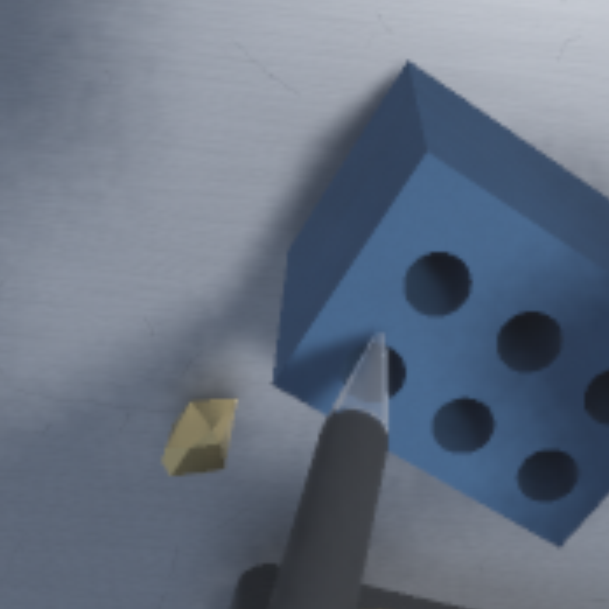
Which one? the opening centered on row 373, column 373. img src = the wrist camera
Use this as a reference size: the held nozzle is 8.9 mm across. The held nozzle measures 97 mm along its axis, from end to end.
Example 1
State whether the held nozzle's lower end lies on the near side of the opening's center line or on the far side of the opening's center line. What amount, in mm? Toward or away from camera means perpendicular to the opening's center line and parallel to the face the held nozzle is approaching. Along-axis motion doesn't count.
7 mm to the near side
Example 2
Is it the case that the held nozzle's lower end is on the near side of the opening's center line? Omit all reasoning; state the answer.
Yes
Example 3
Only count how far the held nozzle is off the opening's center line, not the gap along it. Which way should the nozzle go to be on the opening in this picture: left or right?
left
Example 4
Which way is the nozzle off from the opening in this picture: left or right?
right
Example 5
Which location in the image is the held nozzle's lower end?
[379, 337]
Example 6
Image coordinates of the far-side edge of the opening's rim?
[375, 402]
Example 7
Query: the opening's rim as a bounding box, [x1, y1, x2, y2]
[341, 343, 406, 402]
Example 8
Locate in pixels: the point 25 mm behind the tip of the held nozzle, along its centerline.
[359, 417]
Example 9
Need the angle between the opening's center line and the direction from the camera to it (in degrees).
26
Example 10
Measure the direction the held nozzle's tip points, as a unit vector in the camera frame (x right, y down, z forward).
[0.14, -0.57, 0.81]
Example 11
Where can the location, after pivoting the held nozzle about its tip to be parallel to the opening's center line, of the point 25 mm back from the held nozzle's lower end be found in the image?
[384, 415]
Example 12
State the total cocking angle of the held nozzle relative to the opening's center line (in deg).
7
